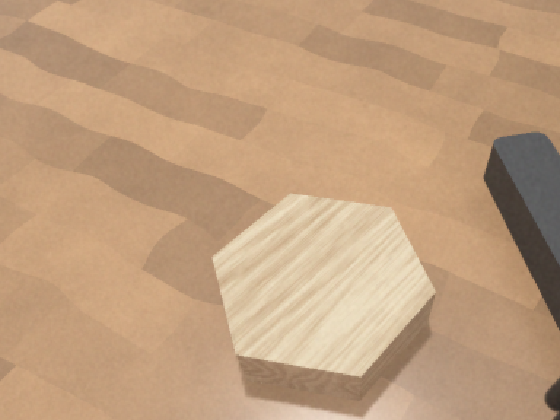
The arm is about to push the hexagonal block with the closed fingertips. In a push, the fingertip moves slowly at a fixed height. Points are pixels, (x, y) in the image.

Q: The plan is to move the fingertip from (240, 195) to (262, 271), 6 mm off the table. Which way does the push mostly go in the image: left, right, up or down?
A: down

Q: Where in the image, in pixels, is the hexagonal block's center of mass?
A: (322, 289)

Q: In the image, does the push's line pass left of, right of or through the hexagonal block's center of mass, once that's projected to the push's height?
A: Left of it

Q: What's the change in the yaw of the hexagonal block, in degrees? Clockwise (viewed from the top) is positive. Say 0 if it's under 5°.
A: -10
